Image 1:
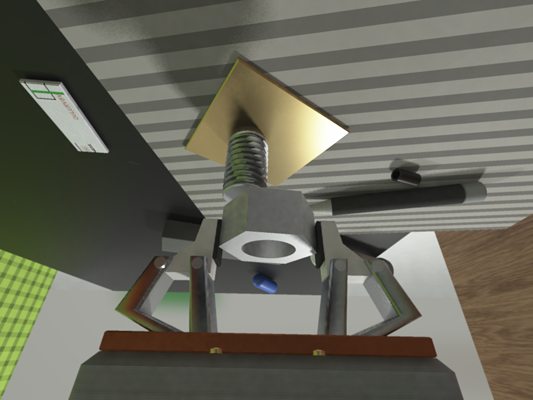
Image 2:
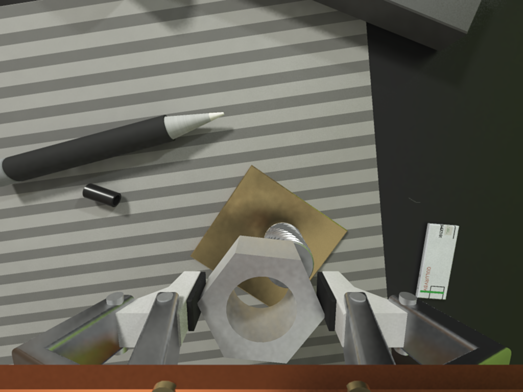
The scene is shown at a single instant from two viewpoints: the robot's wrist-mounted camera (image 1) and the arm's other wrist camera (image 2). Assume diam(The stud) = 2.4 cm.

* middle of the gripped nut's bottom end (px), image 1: [269, 209]
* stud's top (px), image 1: [244, 197]
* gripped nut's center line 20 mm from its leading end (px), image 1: [268, 249]
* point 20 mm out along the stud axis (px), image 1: [241, 233]
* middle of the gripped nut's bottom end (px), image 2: [261, 281]
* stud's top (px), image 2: [289, 265]
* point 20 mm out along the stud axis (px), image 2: [295, 287]
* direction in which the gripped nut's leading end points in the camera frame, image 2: [-0.01, -0.13, 0.99]
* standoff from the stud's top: 8.8 mm
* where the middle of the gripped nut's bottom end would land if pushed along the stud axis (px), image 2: [261, 272]
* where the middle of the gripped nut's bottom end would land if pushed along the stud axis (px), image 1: [269, 194]
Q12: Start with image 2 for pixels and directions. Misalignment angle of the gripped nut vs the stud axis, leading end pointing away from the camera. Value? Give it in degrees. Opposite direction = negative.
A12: -0.3
